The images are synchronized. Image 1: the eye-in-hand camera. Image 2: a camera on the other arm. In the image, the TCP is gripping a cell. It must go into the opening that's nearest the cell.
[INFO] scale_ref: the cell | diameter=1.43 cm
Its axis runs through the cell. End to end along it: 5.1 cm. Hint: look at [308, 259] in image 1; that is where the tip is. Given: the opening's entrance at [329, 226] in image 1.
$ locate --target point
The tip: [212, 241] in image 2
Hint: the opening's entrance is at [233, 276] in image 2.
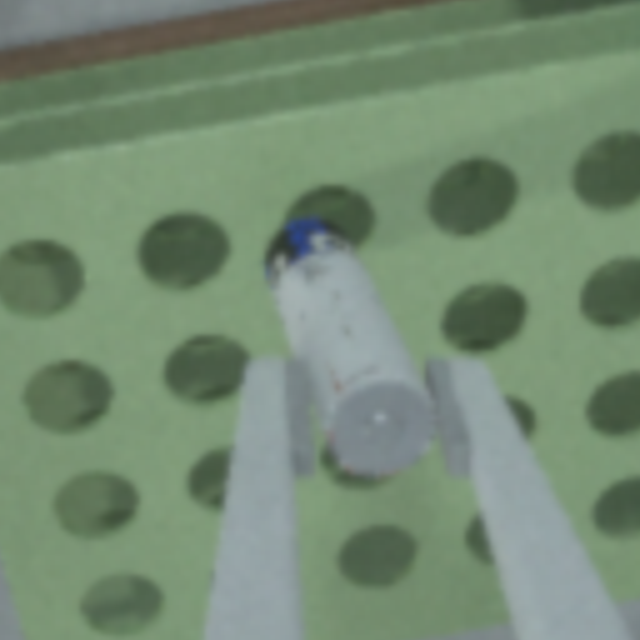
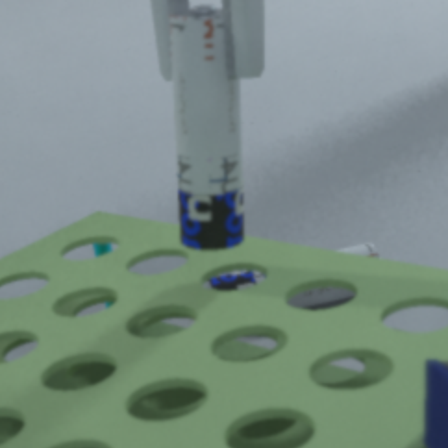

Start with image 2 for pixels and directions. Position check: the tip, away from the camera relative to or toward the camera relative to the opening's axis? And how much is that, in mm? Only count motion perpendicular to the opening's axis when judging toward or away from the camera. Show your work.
Image 2: tip at [212, 241], opening at [233, 276]
Image 1: tip at [308, 259], opening at [329, 226]
Let g be the gap along the axis, d the offset away from image 2's camera, and s the offset to the right in image 2
s ≈ -3.5 mm
In image 2 it looks 8.5 mm out along the axis: 0.92 g + 0.39 d = 8.5
In image 1 it looks 3.9 mm out along the axis: 0.52 g - 0.68 d - 0.51 s = 3.9
Solving: g = 8.0 mm, d = 3.0 mm
So: 3.0 mm away
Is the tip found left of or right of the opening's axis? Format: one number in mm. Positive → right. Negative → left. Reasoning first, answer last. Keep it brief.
Tip at [212, 241], opening at [233, 276]
Gap along the axis ≈ 8.0 mm
Pushed straight in, it lands at [217, 274]
Its miss has a component of 15.5 px left
Scale that way ≈ 4.49 px/mm
Offset = 15.5 / 4.49 = 3.5 mm
So: -3.5
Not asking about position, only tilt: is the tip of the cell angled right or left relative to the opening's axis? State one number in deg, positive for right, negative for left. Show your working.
Tip at [212, 241]
50 mm back along its center line: [204, 12]
If it were straight, that would be at [175, 16]
The difference has a component of 28.9 px right
At about 4.86 px/mm, that's 28.9 / 4.86 = 5.9 mm
Its tail end leans asin(5.9 / 50) = 7° that way, so its tip points left
So: -7
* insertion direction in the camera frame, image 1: [-0.10, -0.44, 0.89]
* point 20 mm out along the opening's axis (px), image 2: [220, 192]
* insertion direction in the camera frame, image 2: [0.16, 0.92, 0.37]
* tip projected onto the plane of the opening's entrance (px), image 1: [301, 232]
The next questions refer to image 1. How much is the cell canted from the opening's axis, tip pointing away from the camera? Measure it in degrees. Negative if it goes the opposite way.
+6
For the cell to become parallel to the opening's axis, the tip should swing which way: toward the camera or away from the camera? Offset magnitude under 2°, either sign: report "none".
toward
